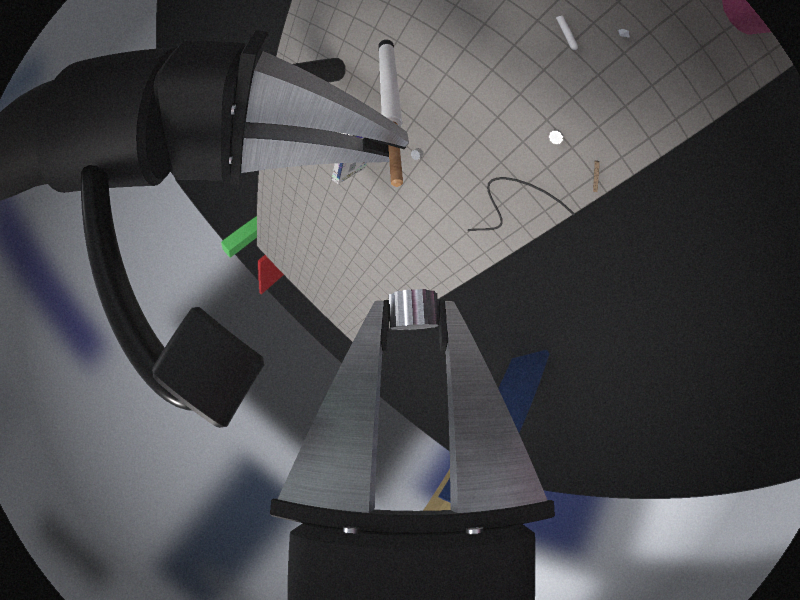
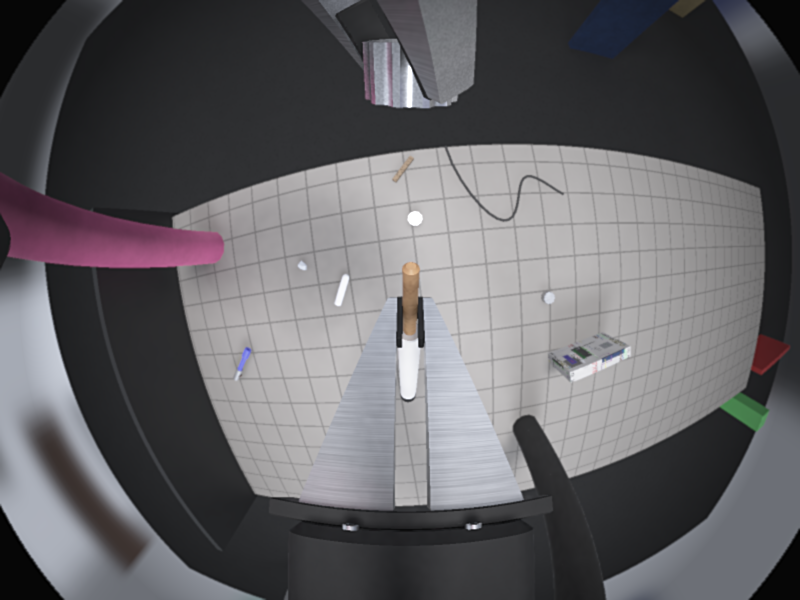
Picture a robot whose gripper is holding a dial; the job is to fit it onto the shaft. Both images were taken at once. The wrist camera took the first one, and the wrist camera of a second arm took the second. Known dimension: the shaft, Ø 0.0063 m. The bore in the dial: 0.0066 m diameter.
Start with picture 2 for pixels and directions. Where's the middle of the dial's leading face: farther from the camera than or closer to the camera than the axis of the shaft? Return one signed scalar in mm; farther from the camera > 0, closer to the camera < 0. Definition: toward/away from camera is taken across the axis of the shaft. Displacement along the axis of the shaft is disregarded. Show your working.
Picture 2: leading end at [411, 96], shaft at [411, 265]
Picture 1: leading end at [412, 294], shaft at [397, 184]
Let g be the gap along the axis, d the offset away from picture 2's camera, and s the offset to the right in picture 2
s ≈ -0.6 mm
In picture 2 it looks 41.1 mm out along the axis: 0.68 g + 0.73 d = 41.1
In picture 1 it looks 3.0 mm across the axis (right is positive): 0.84 d - 0.54 s = 3.0
Solving: g = 57.0 mm, d = 3.2 mm
Final answer: 3.2

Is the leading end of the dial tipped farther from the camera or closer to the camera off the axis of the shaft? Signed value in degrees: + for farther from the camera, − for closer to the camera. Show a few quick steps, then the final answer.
If it were straight, the dial would be seen about 77° from end-on
It's seen about 76° from end-on
Its rear end leans 77 - 76 = 1° closer to the camera, so its leading end points farther from the camera
Final answer: 1

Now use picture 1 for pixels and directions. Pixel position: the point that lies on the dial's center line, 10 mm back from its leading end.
[414, 317]

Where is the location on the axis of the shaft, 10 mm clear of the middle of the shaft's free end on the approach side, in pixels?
[398, 201]

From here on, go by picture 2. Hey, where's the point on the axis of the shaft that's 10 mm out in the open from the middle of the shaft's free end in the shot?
[411, 245]

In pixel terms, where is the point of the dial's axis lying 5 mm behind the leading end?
[411, 77]

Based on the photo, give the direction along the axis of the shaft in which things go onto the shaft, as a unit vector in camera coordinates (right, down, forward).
[0.00, 0.58, 0.81]

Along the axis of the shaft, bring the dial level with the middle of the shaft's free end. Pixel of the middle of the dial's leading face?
[409, 259]

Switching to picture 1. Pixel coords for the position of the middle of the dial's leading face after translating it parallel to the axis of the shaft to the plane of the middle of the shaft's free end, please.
[403, 185]
